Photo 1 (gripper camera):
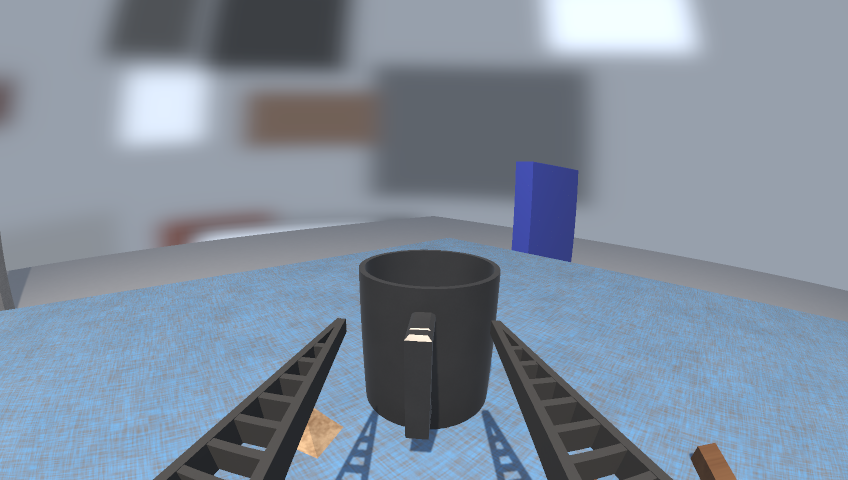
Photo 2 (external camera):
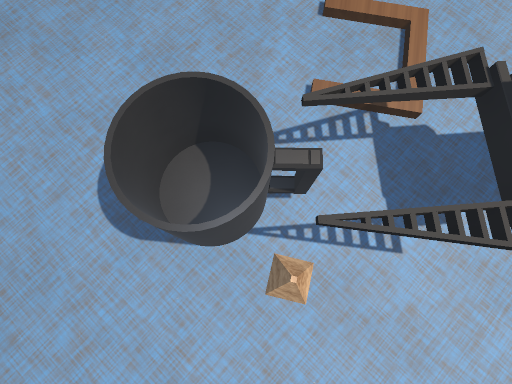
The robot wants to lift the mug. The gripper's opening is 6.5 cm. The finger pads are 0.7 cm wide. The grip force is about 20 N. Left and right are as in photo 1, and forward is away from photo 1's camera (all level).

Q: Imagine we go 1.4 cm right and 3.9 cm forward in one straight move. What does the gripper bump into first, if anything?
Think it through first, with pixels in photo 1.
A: Path of the gripper's tip: (418, 327) to (444, 296)
Height above the table: 8.3 cm to 8.3 cm
After 3.3 cm, a finger hits the mug at (379, 306).
Answer: The mug
